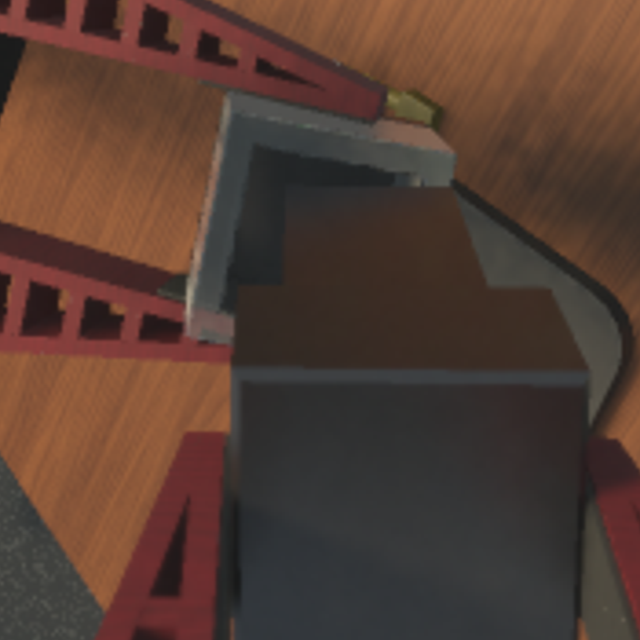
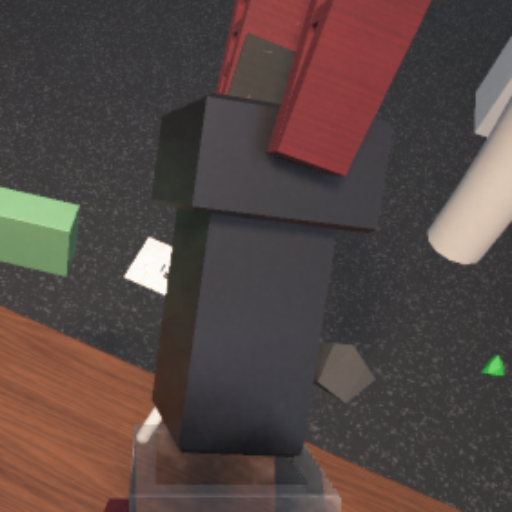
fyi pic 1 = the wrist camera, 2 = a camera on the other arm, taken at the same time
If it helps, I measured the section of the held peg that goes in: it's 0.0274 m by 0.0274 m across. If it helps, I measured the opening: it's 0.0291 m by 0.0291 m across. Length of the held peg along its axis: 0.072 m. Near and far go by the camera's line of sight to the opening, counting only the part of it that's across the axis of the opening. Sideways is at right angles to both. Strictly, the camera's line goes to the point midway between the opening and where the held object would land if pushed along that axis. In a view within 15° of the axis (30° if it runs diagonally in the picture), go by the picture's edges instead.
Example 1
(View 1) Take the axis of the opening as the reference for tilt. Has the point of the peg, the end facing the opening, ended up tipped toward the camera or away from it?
Toward the camera

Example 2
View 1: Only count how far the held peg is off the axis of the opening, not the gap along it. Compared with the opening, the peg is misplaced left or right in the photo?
Right

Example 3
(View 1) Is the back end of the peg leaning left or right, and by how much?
Left, 7°

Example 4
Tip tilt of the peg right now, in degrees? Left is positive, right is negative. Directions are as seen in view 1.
-7°

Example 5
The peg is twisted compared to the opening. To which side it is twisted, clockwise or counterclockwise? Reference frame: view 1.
Counterclockwise

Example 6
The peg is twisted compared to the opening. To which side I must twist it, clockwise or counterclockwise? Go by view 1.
Clockwise

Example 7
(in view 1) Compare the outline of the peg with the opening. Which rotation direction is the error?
Counterclockwise

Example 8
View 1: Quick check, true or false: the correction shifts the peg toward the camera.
True

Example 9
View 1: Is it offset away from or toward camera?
Away
